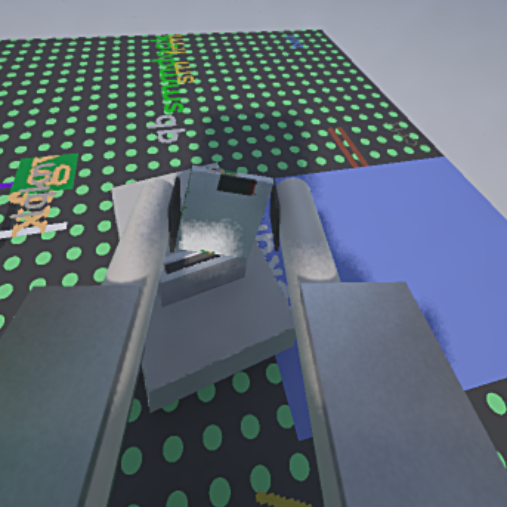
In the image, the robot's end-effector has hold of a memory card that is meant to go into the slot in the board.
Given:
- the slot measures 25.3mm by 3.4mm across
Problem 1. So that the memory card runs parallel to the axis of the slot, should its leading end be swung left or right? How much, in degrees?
9° right
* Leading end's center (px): [211, 251]
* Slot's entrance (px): [202, 256]
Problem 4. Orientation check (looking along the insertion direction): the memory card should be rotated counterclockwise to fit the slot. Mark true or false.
True
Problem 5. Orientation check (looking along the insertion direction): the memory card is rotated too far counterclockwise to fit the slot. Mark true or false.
False
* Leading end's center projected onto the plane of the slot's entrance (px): [210, 268]
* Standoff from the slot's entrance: 9 mm
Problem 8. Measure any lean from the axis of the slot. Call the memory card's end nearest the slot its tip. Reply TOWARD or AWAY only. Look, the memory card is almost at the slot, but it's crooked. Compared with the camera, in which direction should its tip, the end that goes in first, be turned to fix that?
AWAY
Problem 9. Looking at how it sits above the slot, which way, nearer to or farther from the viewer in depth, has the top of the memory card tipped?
Away from the viewer
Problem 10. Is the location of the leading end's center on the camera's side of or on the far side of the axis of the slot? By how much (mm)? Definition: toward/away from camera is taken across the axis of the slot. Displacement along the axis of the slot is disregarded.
4 mm to the camera's side
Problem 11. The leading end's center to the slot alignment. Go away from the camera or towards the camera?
Away
